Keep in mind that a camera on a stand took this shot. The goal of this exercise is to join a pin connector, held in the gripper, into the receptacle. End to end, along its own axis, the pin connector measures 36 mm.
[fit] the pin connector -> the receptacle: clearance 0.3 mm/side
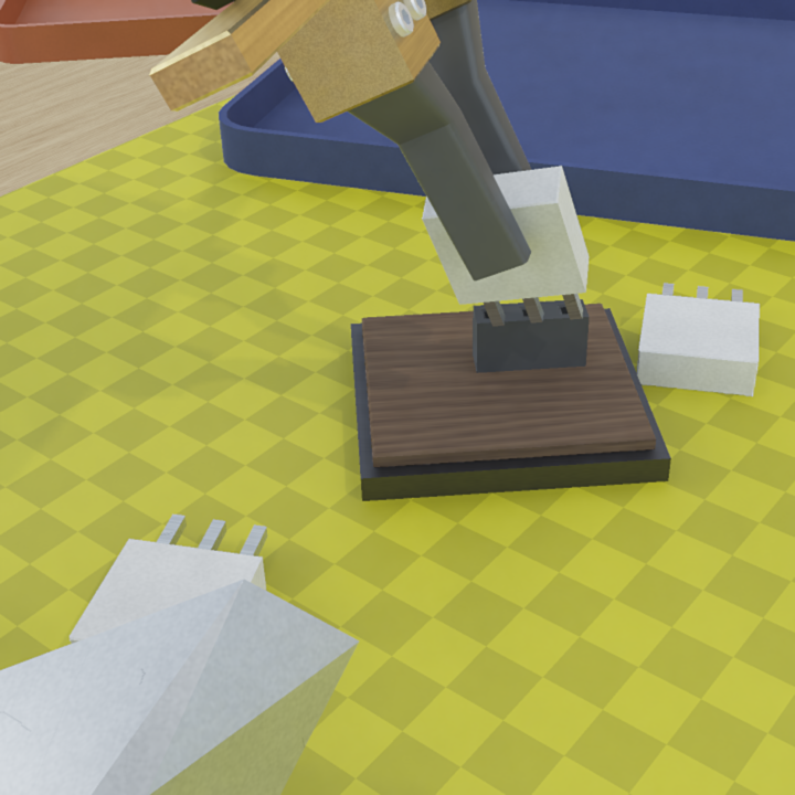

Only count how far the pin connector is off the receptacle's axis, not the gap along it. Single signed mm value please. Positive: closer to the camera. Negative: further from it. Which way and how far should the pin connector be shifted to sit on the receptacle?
-8

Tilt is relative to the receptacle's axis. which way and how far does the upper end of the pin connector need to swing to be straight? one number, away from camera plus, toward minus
+19°

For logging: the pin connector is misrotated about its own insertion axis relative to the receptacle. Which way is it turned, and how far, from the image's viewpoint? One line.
clockwise 16 degrees

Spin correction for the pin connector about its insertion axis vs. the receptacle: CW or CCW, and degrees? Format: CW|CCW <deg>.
CCW 16

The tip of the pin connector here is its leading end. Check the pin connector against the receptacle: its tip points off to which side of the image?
Right

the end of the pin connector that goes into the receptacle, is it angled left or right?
right

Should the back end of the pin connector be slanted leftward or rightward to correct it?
It should be slanted rightward.

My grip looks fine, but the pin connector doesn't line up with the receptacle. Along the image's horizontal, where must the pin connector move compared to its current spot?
To the left of it.

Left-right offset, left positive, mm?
-1 mm
